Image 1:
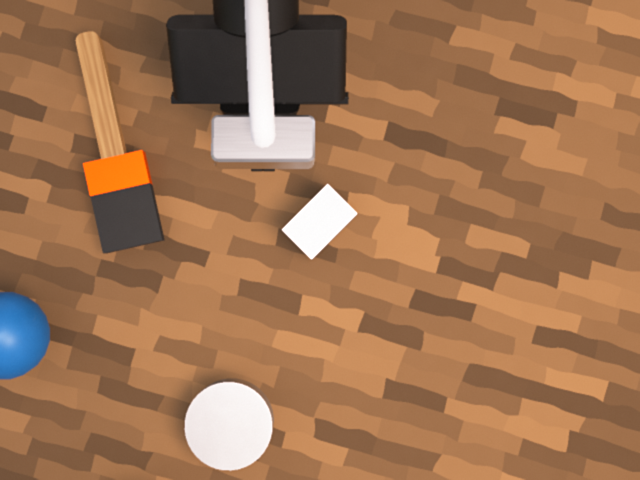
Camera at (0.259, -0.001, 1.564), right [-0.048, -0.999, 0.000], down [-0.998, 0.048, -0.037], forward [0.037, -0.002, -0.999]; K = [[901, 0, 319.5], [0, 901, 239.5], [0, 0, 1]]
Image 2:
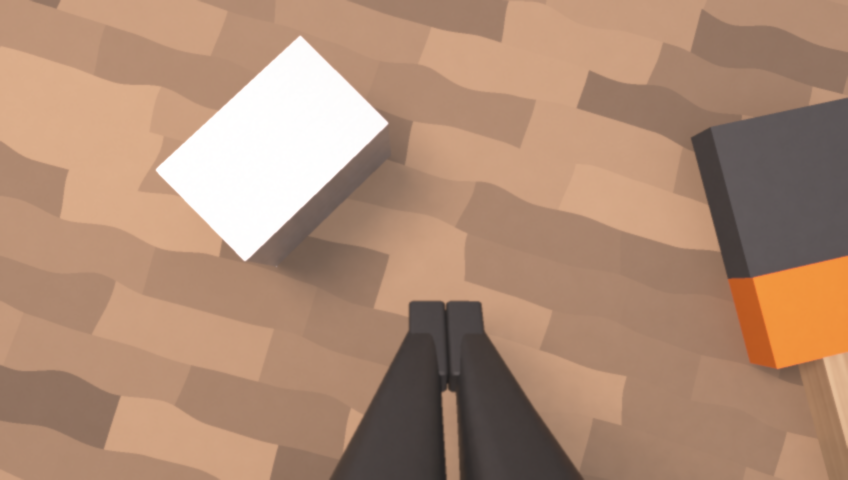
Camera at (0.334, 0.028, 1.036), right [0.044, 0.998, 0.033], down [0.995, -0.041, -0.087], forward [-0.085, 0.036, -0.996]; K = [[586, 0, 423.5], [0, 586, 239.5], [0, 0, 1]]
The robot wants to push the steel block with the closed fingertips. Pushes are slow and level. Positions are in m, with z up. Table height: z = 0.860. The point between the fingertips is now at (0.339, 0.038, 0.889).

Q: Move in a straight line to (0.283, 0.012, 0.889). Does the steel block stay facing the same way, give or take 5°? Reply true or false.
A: false
